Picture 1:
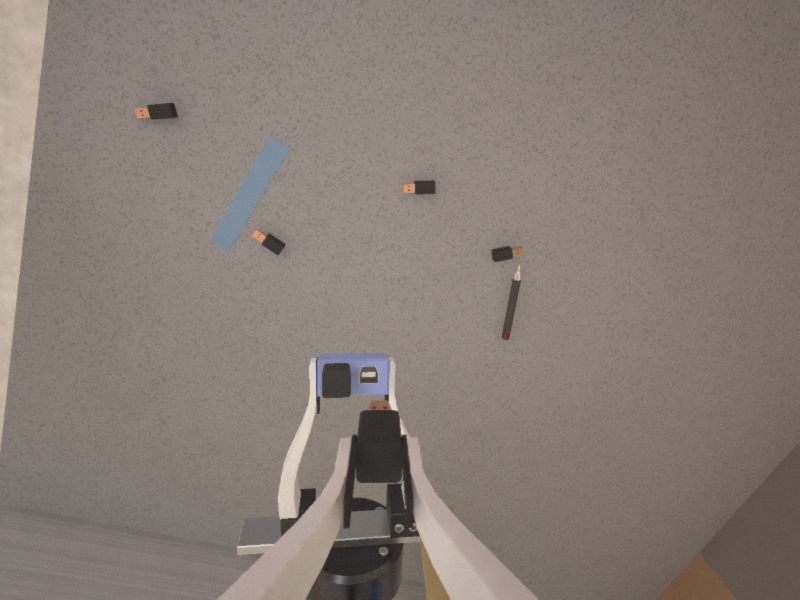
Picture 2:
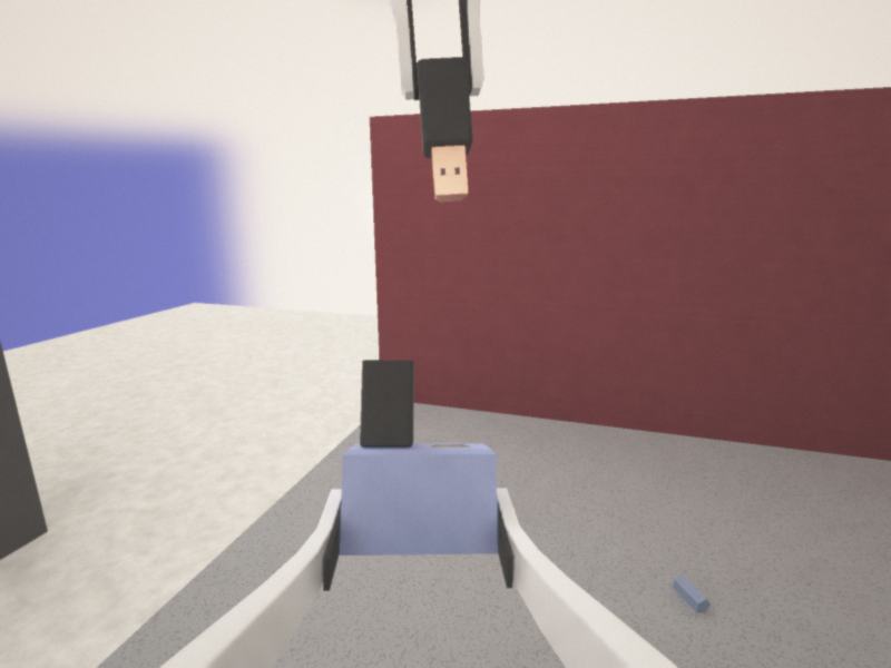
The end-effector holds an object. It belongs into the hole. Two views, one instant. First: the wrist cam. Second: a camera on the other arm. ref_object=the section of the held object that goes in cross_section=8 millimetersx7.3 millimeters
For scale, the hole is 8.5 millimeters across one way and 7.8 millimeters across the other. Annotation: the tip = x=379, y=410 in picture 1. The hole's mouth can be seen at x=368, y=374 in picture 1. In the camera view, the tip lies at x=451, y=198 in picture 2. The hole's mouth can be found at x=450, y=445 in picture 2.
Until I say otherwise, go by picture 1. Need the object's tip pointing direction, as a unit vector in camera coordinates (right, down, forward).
[-0.04, -0.18, 0.98]
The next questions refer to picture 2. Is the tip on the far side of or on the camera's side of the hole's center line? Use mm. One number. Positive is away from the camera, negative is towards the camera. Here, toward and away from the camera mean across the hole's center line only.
-1.1
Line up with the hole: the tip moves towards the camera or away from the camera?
away
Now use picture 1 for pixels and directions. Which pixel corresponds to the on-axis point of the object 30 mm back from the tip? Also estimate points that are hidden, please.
x=379, y=458
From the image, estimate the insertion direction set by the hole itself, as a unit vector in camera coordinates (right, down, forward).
[-0.13, -0.01, 0.99]
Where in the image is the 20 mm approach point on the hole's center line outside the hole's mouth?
x=371, y=383
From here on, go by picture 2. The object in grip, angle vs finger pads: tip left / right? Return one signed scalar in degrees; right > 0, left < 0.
0
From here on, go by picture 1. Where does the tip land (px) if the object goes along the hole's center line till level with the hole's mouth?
x=368, y=377
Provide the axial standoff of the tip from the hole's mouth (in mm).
61.5 mm
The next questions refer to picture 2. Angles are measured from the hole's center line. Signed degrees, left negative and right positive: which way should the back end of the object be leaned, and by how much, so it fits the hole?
+4°
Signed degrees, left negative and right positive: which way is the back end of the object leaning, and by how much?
-4°
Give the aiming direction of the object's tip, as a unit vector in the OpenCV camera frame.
[0.07, 1.00, 0.04]
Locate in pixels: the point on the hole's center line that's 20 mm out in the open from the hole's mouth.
x=450, y=362
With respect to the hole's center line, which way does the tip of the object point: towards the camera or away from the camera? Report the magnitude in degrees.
away, 10°
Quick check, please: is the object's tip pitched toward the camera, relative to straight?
No
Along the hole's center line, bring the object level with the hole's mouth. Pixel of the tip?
x=450, y=446
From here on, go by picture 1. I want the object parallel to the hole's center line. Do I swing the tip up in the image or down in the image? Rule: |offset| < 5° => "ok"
down
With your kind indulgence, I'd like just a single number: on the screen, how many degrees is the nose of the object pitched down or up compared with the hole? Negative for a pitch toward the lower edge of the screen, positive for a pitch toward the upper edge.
+10°
